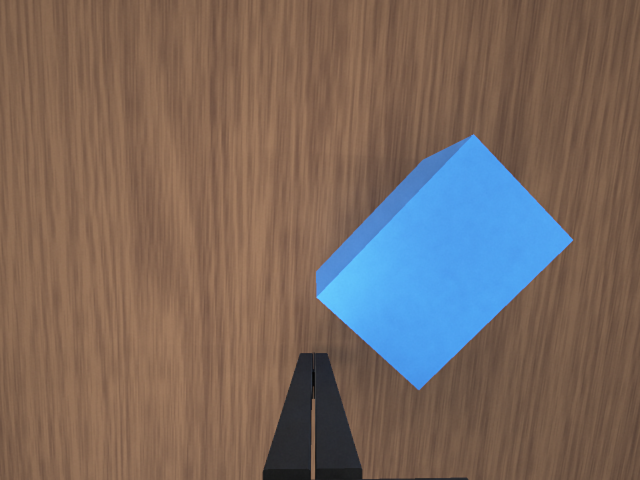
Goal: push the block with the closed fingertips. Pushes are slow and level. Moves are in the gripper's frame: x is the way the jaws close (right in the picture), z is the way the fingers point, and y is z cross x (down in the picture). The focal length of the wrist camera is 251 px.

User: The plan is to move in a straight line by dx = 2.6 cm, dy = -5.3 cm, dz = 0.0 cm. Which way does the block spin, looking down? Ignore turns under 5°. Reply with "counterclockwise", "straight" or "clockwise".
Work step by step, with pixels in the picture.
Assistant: The push goes from [313, 364] to [363, 267].
In the picture, it goes mostly up.
The center of mass is at [421, 258]. Projected to the push's height, it's at [411, 254].
The push's line passes left of the center of mass.
Pushing up, left of the center of mass, turns it clockwise.
Answer: clockwise

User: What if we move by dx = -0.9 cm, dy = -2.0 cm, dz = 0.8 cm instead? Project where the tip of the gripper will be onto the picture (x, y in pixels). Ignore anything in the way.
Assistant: [298, 322]
